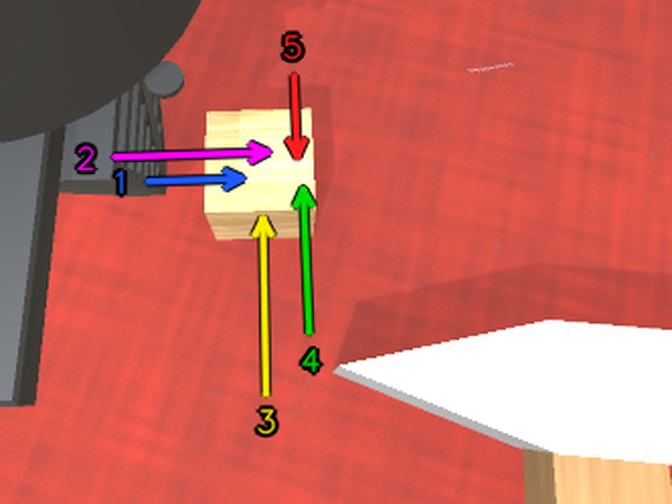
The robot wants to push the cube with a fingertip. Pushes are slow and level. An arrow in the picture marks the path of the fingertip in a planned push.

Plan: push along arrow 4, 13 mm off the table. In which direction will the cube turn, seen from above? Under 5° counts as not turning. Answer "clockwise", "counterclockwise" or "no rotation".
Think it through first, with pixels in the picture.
The push goes from [309, 332] to [303, 189].
In the picture, it goes mostly up.
The center of mass is at [261, 176].
The push's line passes right of the center of mass.
Pushing up, right of the center of mass, turns it counterclockwise.
Answer: counterclockwise
